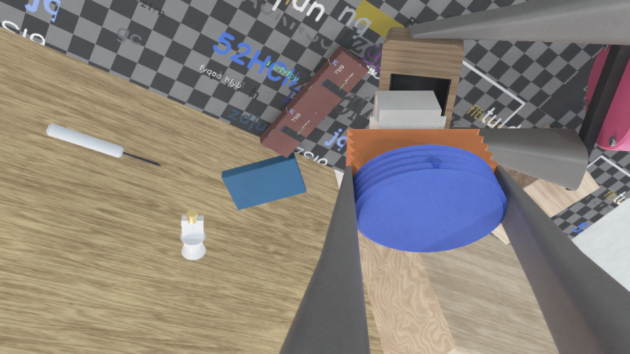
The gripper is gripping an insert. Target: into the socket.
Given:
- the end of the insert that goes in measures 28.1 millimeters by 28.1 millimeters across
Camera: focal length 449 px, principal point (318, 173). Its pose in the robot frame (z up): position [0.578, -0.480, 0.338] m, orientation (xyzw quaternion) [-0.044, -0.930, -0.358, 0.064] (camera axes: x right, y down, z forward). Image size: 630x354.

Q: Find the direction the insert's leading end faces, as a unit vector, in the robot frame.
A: [-0.15, 0.09, -0.99]

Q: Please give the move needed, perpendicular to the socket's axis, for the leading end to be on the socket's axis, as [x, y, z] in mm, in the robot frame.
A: [-6.7, -1.1, 2.6]

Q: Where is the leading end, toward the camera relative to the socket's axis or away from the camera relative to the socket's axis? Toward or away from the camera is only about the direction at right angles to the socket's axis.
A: away

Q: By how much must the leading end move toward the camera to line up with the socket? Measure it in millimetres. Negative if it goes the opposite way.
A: 1

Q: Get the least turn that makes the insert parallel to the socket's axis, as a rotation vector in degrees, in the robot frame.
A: [1, 13, 1]

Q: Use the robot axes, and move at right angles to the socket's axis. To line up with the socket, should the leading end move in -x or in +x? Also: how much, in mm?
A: 7 mm -x

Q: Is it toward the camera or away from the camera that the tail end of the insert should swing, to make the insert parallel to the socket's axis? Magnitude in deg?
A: 0°

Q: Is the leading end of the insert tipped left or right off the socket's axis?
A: left

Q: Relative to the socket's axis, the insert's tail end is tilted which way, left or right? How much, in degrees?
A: 14° right

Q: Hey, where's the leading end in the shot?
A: (400, 114)

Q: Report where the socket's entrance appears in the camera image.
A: (416, 102)

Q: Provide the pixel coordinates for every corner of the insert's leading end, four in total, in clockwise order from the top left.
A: (376, 90), (430, 90), (423, 136), (372, 136)

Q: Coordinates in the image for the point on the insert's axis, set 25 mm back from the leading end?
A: (408, 141)

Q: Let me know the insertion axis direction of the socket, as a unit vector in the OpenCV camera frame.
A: [0.23, -0.59, 0.77]

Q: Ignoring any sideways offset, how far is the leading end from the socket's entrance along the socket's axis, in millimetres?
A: 12 mm

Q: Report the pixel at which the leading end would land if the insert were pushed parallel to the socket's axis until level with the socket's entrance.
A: (402, 103)
